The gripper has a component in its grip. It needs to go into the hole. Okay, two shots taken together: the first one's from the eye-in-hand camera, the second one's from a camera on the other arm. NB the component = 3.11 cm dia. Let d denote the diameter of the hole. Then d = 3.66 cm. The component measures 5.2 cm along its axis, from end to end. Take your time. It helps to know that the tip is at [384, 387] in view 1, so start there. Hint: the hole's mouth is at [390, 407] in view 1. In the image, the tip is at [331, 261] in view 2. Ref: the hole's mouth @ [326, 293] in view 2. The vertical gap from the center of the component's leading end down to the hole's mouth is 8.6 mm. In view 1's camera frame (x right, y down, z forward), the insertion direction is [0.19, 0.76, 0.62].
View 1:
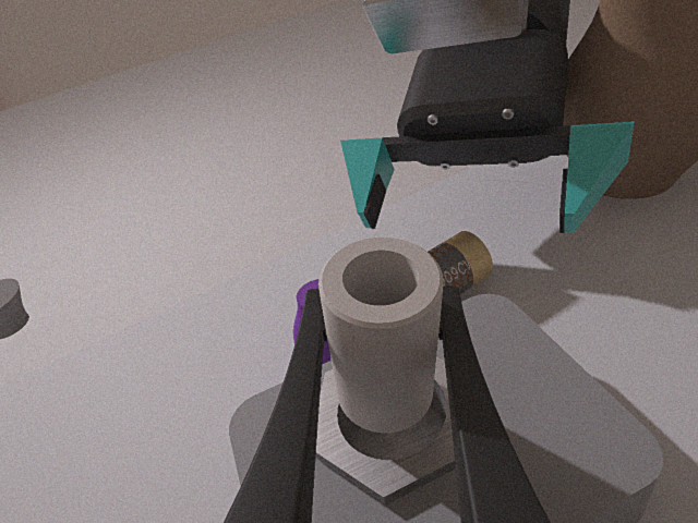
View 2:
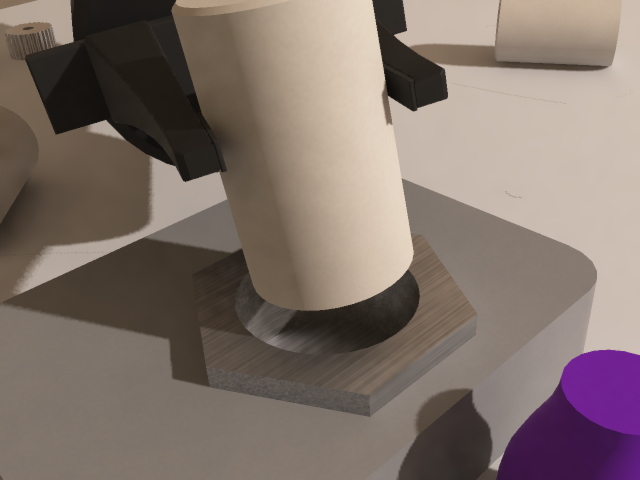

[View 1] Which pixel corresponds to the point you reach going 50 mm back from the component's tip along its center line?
[380, 282]

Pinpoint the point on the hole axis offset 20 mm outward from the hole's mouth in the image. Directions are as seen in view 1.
[381, 370]

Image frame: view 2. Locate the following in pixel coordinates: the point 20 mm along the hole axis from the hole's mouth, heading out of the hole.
[322, 205]

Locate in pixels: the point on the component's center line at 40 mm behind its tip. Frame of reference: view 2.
[284, 56]

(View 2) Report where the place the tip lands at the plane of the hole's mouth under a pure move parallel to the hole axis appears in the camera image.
[333, 297]

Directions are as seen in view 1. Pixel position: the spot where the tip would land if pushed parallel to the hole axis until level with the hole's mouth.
[388, 402]

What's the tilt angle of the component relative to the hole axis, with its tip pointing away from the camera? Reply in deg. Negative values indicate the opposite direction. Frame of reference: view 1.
7

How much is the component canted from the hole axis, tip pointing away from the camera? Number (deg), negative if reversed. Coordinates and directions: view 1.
7

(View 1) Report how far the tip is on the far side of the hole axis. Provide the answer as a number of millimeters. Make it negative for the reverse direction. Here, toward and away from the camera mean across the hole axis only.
2

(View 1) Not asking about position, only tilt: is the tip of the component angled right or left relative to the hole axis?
left

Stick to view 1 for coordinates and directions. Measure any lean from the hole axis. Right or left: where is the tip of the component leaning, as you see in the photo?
left
